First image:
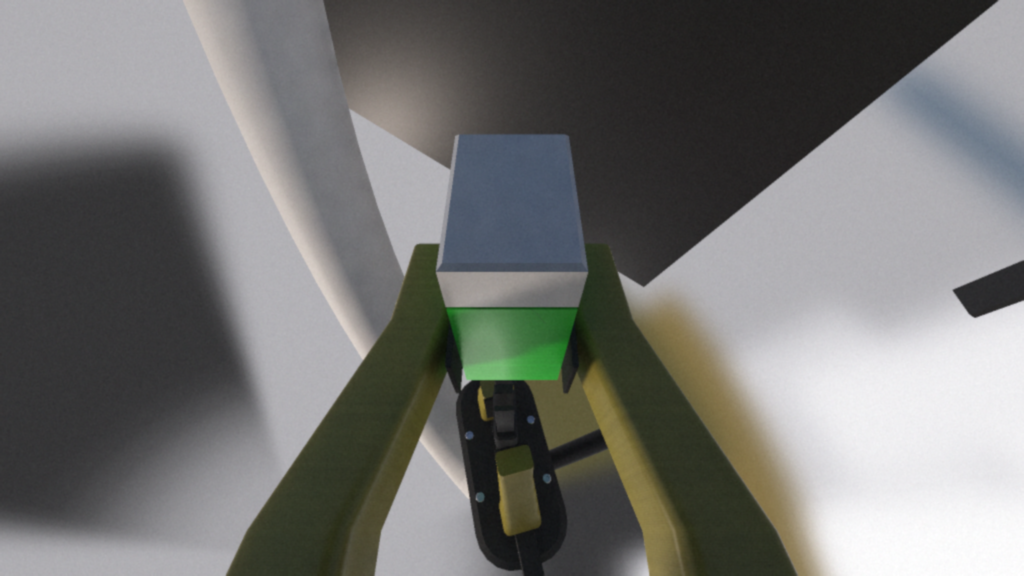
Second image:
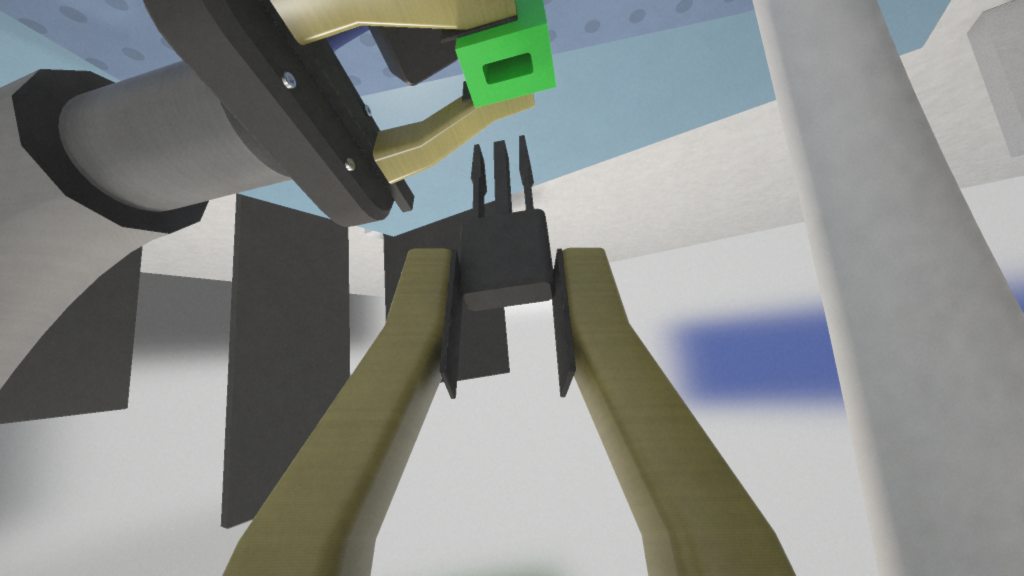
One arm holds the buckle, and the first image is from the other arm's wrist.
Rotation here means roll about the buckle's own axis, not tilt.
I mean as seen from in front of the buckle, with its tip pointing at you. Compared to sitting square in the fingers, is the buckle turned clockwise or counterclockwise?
clockwise

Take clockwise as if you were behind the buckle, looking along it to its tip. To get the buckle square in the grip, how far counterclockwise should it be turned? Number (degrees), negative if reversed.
-11.2

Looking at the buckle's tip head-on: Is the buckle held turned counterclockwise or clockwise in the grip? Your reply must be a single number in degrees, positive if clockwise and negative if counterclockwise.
11.2

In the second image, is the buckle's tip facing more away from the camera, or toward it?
away
